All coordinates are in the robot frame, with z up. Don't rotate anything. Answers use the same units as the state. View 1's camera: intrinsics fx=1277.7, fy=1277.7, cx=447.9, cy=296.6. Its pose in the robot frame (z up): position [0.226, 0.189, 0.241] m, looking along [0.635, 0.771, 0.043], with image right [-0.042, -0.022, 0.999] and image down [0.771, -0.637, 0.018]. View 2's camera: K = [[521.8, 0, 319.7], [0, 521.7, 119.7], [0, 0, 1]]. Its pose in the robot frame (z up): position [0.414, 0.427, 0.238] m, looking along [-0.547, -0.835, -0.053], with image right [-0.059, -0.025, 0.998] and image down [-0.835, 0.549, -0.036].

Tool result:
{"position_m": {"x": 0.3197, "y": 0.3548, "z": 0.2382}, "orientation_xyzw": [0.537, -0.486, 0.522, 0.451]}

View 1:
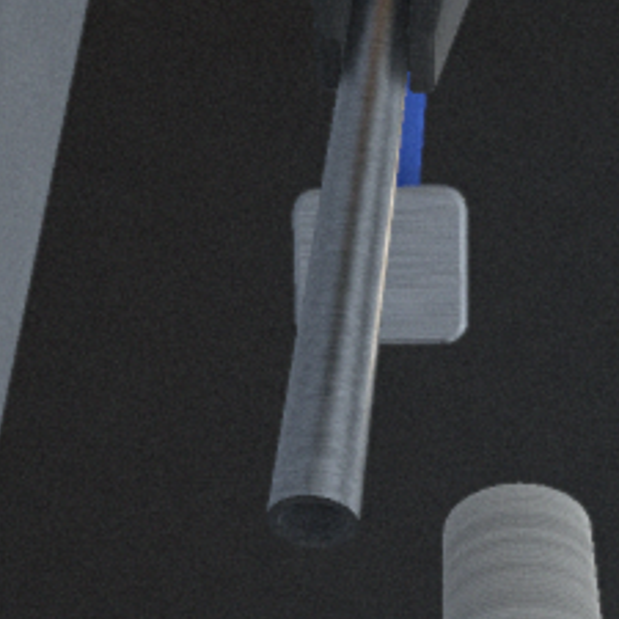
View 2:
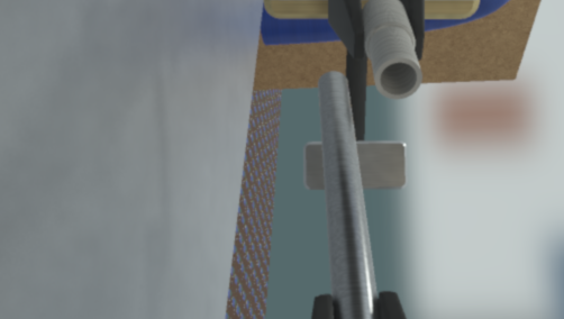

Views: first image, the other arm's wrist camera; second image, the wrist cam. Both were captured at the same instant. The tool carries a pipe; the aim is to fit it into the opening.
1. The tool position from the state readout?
{"x": 0.3197, "y": 0.3548, "z": 0.2382}
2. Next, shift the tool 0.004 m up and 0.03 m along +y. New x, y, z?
{"x": 0.3197, "y": 0.3848, "z": 0.2422}
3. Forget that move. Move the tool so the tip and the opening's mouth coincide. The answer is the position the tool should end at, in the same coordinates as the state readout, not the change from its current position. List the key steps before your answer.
Now at {"x": 0.3197, "y": 0.3548, "z": 0.2382}
Move by {"x": 0.0001, "y": -0.0012, "z": 0.0215}
x: 0.3197 + 0.0001 = 0.3198
y: 0.3548 - 0.0012 = 0.3536
z: 0.2382 + 0.0215 = 0.2597
So: {"x": 0.3198, "y": 0.3536, "z": 0.2597}
